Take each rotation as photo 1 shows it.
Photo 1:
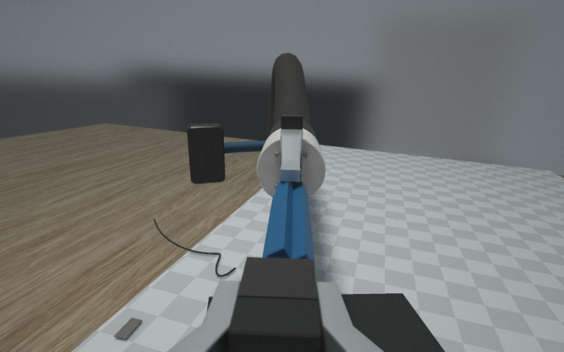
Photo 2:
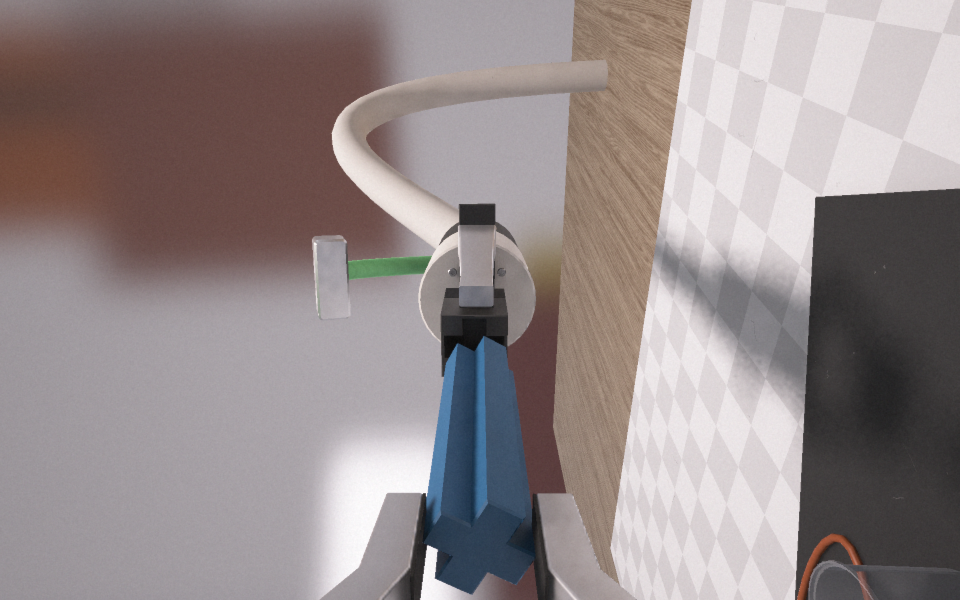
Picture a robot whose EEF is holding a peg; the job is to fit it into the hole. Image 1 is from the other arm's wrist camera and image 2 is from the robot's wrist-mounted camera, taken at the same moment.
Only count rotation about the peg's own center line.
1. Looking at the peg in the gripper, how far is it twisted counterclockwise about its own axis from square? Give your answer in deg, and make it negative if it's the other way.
29
